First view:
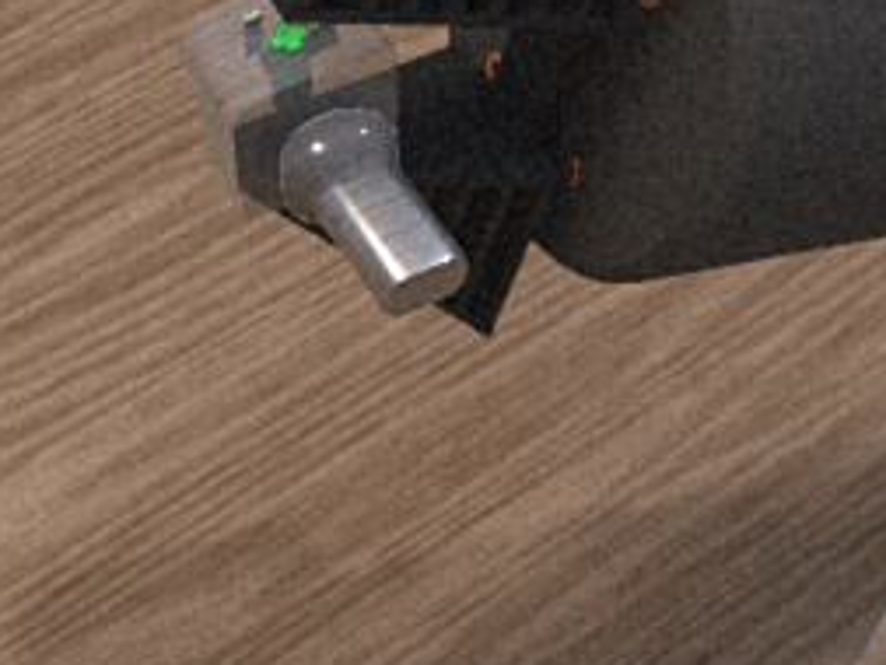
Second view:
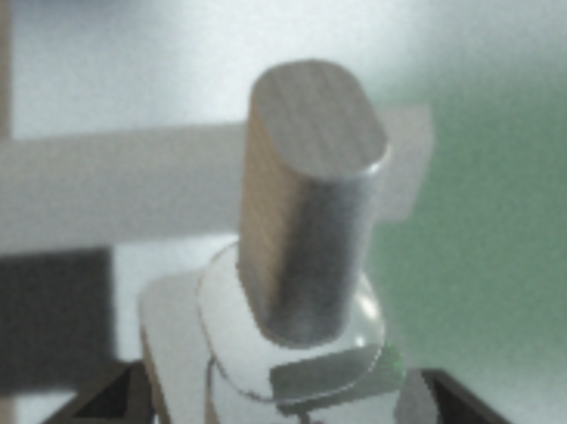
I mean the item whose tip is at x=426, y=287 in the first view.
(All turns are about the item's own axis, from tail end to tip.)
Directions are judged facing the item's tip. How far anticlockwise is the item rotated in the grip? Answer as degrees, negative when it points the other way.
17

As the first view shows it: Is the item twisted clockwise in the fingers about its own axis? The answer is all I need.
No

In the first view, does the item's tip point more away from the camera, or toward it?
Toward

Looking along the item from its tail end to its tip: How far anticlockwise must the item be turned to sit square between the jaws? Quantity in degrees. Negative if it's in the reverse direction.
17
